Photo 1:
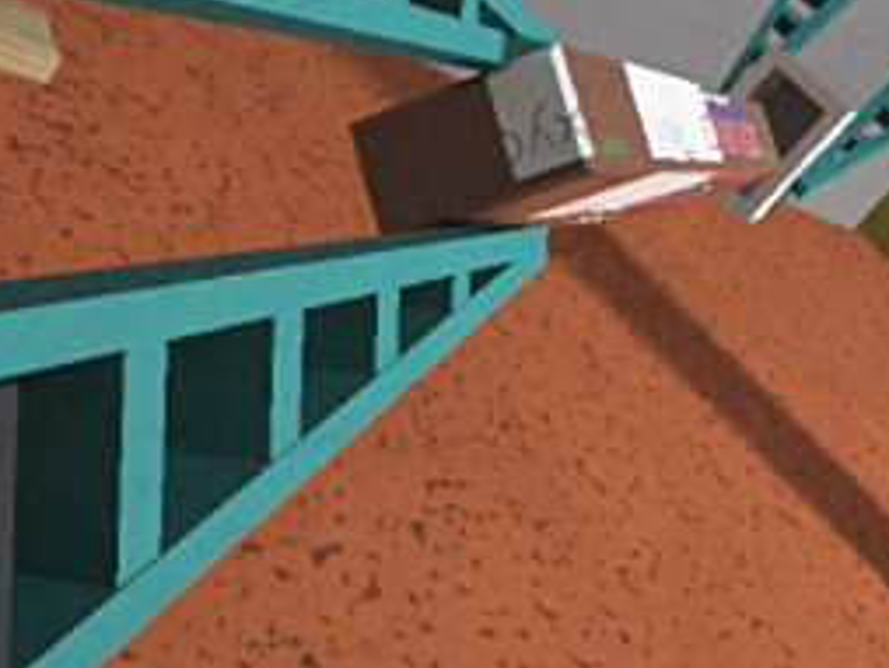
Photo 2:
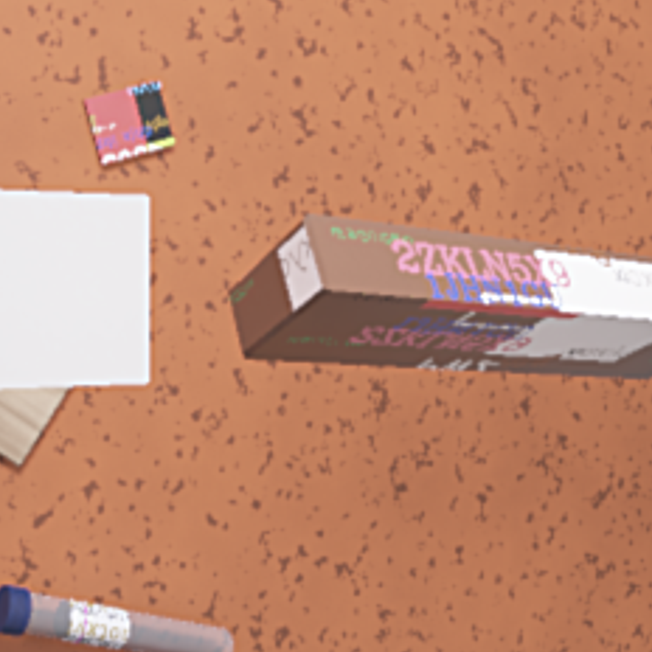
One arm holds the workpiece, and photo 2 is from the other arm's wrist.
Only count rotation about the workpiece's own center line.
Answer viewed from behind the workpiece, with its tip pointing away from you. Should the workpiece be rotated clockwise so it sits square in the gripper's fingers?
Yes
